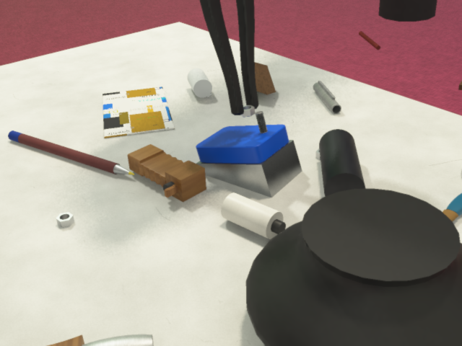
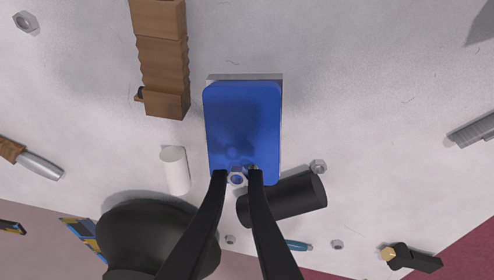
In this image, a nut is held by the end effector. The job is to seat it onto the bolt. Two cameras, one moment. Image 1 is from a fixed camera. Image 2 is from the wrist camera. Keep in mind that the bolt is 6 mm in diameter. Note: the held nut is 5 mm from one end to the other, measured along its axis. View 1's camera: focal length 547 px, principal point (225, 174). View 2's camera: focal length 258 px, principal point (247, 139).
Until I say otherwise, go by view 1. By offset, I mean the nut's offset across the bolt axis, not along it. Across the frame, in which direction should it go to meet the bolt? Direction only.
right
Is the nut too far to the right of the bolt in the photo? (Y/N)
N
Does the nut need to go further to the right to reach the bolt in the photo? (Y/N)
Y
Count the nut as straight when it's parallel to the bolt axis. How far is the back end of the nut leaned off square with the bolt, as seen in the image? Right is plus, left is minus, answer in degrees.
7°
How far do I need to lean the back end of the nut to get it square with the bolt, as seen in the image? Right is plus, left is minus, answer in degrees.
-7°
